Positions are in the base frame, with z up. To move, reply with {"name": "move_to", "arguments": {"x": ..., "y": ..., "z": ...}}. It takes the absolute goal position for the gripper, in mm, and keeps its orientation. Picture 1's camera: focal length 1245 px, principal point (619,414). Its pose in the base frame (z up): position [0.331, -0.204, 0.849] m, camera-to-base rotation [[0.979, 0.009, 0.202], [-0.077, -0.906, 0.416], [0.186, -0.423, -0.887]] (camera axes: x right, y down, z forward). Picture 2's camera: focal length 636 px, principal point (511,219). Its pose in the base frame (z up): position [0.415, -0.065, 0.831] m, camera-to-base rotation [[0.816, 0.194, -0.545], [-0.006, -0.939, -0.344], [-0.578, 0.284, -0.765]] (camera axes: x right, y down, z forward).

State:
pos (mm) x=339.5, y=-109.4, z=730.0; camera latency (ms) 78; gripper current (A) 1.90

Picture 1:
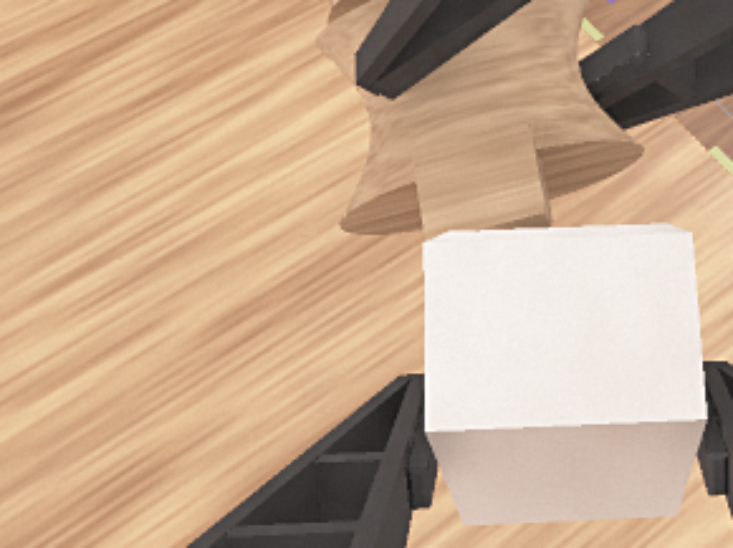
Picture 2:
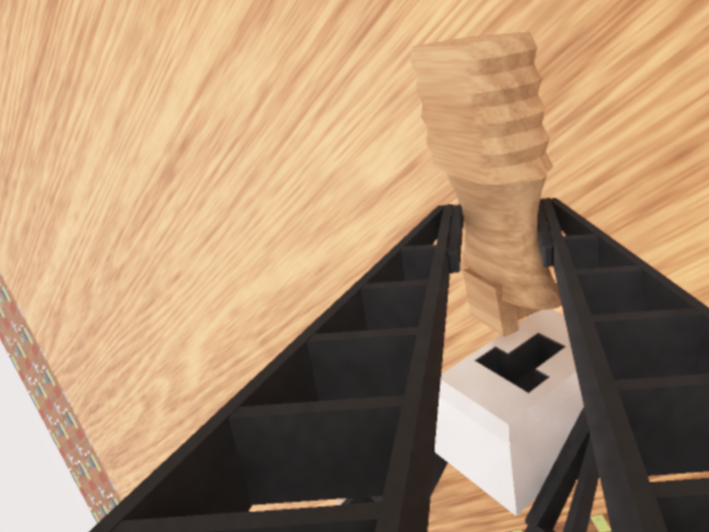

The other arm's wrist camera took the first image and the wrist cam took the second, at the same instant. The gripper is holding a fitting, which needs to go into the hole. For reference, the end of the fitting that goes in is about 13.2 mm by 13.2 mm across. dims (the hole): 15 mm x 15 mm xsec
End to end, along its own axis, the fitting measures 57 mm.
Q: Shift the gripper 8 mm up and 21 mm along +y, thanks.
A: {"name": "move_to", "arguments": {"x": 339.5, "y": -88.4, "z": 738.0}}
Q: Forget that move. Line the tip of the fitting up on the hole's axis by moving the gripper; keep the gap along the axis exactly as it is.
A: {"name": "move_to", "arguments": {"x": 344.8, "y": -109.8, "z": 733.4}}
